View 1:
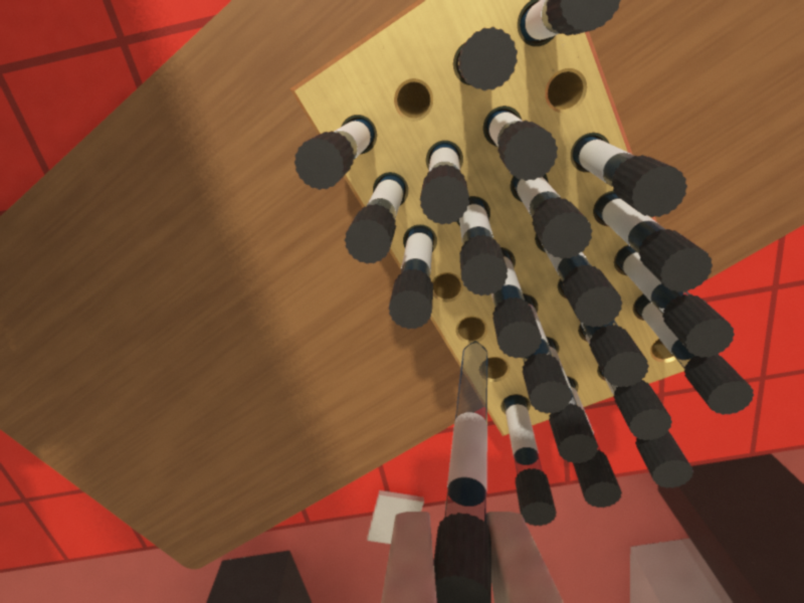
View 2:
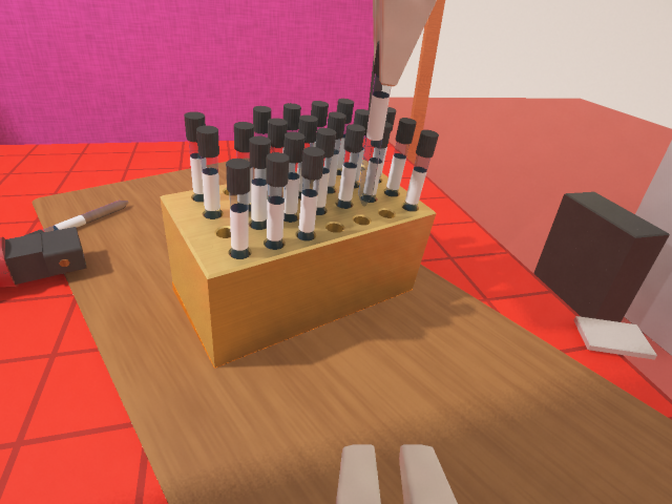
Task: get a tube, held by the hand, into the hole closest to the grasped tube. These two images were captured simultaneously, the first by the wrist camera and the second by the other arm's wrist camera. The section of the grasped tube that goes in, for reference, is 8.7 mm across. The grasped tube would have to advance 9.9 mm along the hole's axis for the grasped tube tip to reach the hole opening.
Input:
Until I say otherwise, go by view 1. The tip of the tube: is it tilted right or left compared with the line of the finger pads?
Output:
right
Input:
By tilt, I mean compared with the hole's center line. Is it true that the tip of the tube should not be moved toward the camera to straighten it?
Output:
No
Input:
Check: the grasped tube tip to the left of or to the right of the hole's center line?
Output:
right
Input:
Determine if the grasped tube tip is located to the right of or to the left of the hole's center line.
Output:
right
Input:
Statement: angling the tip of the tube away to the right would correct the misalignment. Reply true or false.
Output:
false
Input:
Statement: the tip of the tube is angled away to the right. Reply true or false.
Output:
true
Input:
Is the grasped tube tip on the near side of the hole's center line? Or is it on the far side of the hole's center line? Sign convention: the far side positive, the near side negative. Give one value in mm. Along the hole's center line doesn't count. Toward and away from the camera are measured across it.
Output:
-0.2
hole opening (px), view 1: [471, 330]
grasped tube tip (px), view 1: [475, 343]
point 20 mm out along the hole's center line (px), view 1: [474, 359]
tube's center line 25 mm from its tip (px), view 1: [473, 382]
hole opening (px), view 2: [361, 219]
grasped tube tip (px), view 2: [363, 205]
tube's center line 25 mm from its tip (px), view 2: [369, 170]
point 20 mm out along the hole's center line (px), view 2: [367, 191]
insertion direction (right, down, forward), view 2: [-0.12, 0.79, 0.61]
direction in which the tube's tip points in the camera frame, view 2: [-0.08, 0.73, 0.68]
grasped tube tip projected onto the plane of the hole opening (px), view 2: [361, 218]
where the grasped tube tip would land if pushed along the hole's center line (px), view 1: [474, 329]
